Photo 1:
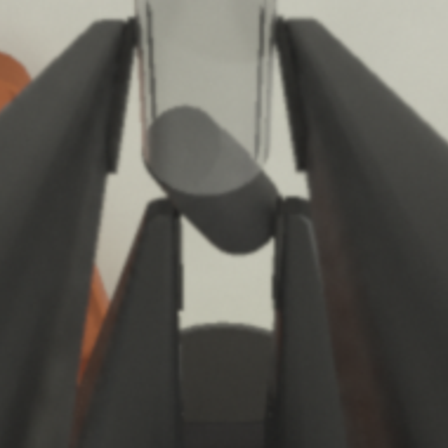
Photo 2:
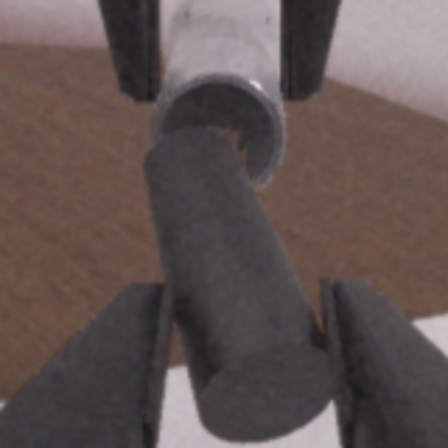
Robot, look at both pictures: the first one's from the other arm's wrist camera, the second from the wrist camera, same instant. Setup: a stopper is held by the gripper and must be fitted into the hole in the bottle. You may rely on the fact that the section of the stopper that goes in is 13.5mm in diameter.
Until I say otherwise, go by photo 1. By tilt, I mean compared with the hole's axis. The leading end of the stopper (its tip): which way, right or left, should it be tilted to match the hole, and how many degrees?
Right, 15.1°
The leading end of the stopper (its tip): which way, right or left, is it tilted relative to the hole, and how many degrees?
Left, 15.1°
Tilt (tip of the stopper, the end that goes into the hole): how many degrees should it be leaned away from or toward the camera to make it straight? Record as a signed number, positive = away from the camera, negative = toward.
23.1°
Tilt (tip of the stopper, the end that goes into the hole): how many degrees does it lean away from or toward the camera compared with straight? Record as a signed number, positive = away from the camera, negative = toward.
-23.1°
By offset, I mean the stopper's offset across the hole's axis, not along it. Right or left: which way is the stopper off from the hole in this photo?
It's off to the left.
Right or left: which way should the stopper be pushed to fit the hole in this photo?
It should be pushed to the right.
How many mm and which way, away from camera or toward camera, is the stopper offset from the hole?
2.3 mm away from the camera.
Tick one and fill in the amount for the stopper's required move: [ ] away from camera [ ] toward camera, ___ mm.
Toward camera, 2.3 mm
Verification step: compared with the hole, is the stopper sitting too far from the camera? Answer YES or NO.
YES
